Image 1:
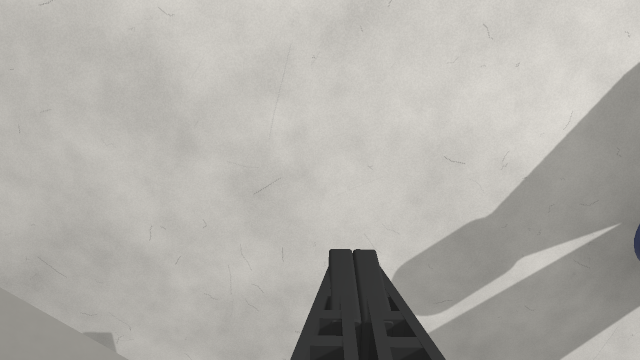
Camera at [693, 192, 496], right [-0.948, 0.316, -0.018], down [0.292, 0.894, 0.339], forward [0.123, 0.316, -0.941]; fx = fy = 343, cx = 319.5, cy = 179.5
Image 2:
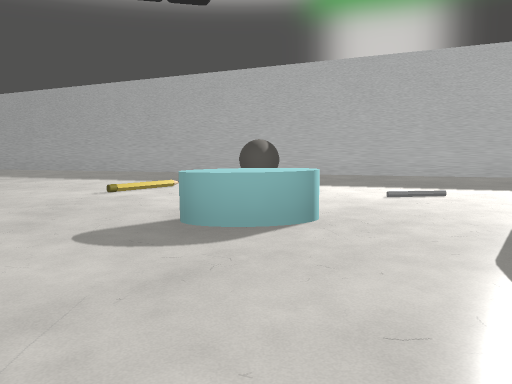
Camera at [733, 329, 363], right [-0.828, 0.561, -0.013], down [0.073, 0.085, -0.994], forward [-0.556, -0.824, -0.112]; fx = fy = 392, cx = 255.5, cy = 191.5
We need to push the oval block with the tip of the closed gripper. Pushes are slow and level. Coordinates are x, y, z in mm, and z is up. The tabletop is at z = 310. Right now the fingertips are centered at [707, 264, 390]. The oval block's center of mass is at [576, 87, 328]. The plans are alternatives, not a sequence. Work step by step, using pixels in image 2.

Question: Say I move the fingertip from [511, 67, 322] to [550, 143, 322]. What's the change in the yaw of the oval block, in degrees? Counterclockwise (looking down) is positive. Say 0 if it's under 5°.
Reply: Center of mass: [249, 194]
Path: [299, 194] to [328, 209]
Looking along the push, its line passes 48 mm left of the center of mass.
Pushing on the left turns it clockwise.
Answer: -37

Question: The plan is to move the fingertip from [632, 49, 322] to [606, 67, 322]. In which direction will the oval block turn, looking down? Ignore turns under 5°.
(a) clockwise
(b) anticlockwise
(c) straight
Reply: Center of mass: [249, 194]
Path: [158, 204] to [200, 204]
The line of the push goes through the center of mass.
That leaves almost no lever to turn it.
Answer: c
